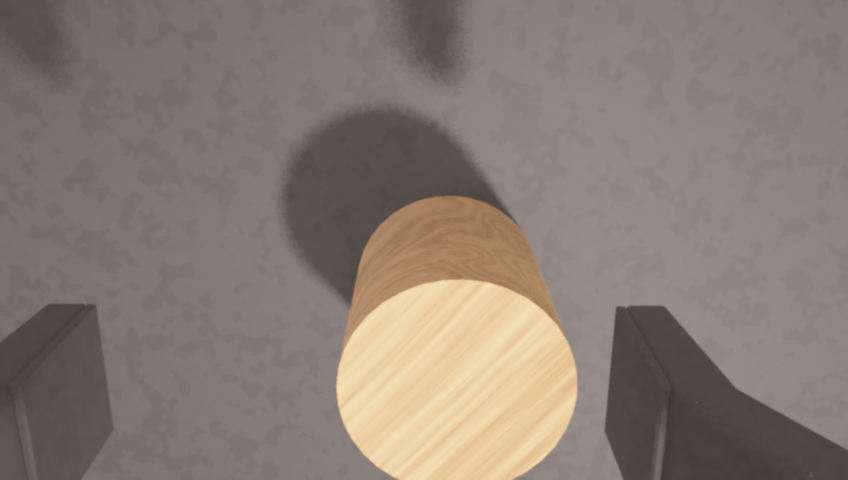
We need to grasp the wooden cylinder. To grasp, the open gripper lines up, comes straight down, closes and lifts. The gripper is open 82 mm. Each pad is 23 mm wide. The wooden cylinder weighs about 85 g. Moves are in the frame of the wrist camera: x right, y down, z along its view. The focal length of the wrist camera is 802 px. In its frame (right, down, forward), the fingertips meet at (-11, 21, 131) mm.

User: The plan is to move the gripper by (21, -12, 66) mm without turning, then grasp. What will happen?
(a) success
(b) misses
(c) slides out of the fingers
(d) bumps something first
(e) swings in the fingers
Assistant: a

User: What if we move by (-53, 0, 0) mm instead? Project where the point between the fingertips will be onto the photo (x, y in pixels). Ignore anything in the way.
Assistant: (33, 369)

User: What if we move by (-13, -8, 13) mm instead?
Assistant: (292, 314)

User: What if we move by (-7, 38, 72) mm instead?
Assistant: (352, 473)
